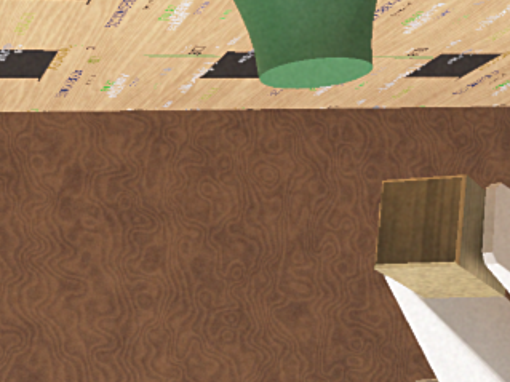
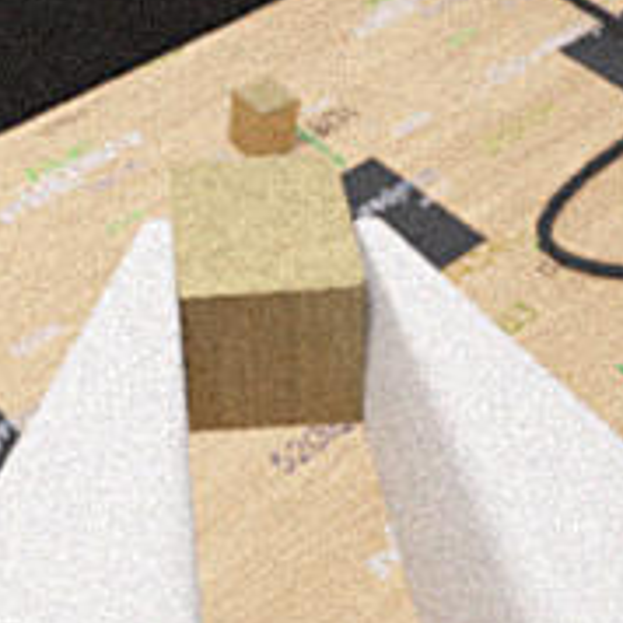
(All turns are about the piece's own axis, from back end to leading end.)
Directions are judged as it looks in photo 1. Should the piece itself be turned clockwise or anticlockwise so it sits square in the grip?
Anticlockwise
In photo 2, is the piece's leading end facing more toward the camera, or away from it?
Away
